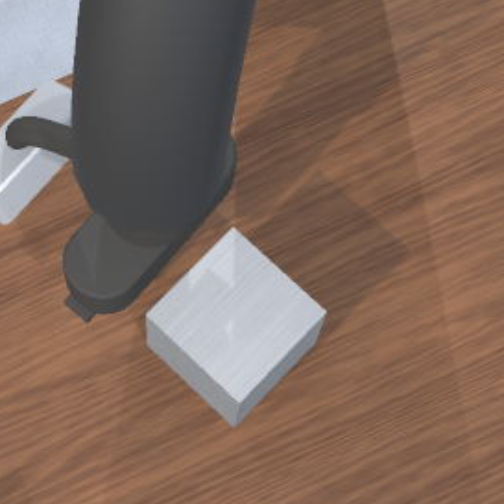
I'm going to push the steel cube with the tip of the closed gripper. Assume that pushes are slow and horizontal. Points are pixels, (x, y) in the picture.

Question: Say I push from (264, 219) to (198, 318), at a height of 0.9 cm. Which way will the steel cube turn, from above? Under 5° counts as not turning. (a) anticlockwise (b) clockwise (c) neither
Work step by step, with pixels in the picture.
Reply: In the picture, it goes mostly down.
The center of mass is at (233, 329). Projected to the push's height, it's at (232, 339).
The push's line passes left of the center of mass.
Pushing down, left of the center of mass, turns it counterclockwise.
Answer: a
